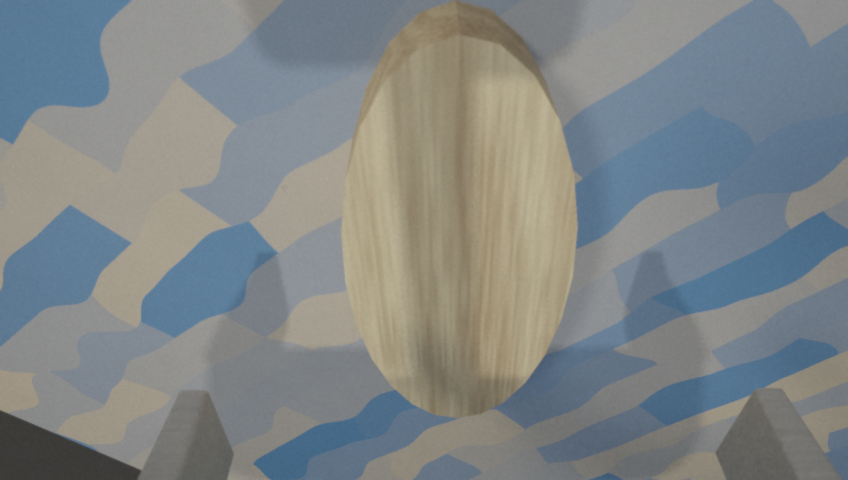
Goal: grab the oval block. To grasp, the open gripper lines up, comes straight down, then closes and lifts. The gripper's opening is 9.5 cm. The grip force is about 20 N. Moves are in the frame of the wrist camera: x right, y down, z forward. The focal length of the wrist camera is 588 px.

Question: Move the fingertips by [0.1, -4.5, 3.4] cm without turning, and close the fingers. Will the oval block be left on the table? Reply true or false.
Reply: false

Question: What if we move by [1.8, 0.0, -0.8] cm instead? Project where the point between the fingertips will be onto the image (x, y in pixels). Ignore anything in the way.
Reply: [585, 439]

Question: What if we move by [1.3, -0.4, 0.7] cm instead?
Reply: [538, 395]

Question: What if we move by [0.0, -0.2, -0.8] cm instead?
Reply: [482, 429]
